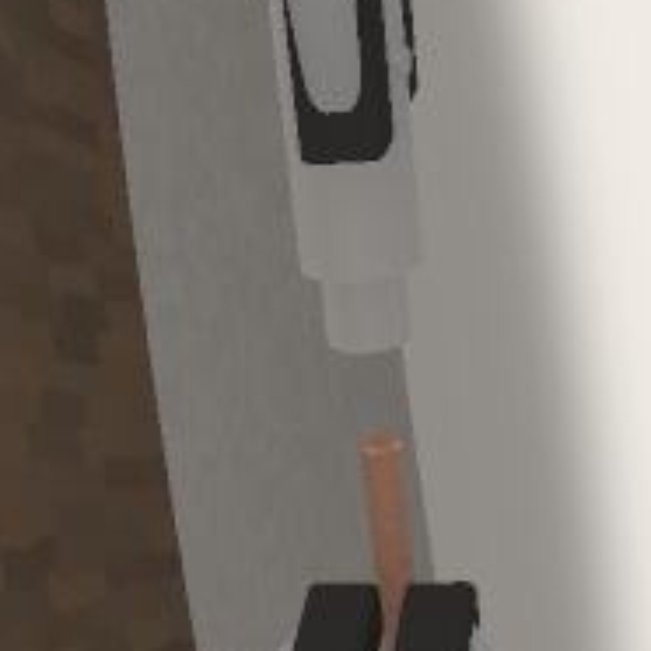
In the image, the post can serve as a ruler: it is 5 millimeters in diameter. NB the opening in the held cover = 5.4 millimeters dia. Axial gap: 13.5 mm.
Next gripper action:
It's lined up and straight, so push it straight on.
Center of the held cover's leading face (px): (369, 338)
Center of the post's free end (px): (380, 440)
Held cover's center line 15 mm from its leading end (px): (356, 216)
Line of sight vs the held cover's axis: 68°
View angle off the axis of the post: 62°
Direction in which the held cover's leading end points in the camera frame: [0.07, 0.81, 0.59]
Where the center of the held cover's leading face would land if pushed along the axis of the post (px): (380, 440)
